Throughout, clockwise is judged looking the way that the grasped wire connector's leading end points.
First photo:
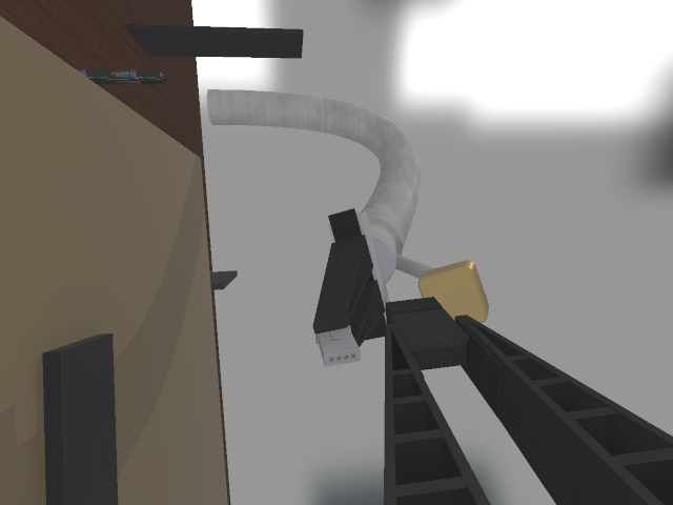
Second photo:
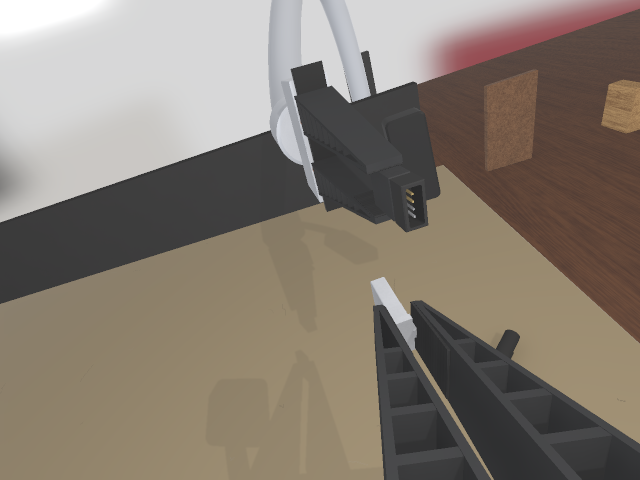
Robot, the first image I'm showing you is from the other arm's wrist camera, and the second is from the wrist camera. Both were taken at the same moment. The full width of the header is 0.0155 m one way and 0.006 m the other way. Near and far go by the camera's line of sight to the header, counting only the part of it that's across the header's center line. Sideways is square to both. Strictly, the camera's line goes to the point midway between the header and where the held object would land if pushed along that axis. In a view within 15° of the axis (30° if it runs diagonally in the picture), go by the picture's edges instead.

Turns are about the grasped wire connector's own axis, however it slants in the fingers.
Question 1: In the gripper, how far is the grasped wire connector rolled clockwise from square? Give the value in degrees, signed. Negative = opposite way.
-11

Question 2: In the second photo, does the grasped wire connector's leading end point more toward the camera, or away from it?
Away
